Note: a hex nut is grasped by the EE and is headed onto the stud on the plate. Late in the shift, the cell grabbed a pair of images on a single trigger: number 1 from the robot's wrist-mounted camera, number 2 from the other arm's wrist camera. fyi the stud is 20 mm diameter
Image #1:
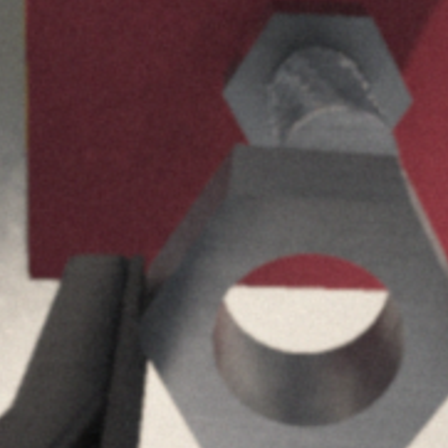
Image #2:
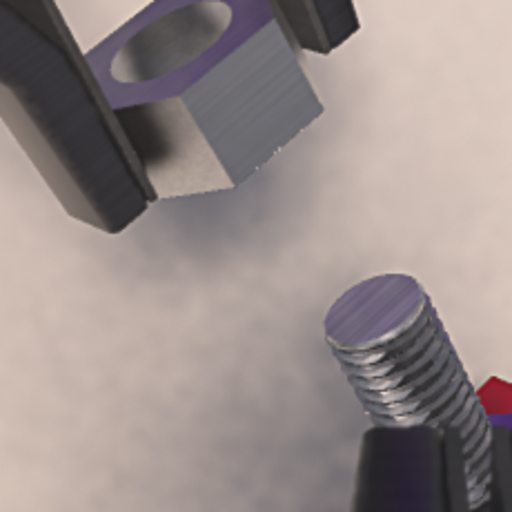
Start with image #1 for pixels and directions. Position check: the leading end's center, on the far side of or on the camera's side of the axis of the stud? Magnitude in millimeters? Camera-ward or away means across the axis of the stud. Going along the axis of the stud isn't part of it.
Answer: Camera's side, 2.4 mm
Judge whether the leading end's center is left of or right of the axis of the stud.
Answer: Left
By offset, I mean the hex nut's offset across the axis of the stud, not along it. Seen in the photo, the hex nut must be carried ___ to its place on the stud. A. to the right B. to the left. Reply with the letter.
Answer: A
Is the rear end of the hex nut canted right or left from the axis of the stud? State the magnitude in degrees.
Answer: Left, 2.4°
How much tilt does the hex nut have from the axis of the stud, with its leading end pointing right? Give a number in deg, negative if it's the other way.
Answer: 2.4
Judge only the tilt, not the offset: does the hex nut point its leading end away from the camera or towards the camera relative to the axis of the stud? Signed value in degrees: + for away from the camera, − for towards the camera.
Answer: 0.0
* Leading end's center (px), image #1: (304, 276)
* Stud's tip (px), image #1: (339, 165)
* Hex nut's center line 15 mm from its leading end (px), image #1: (308, 333)
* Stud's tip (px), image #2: (372, 307)
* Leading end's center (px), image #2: (224, 129)
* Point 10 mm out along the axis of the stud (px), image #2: (349, 264)
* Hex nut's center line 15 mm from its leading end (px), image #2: (177, 51)
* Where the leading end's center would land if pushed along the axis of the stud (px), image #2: (338, 337)
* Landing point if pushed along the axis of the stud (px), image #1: (286, 162)
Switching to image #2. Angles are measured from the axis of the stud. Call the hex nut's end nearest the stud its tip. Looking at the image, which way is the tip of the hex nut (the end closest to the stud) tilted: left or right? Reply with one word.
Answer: right
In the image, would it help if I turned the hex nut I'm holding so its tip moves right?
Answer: No
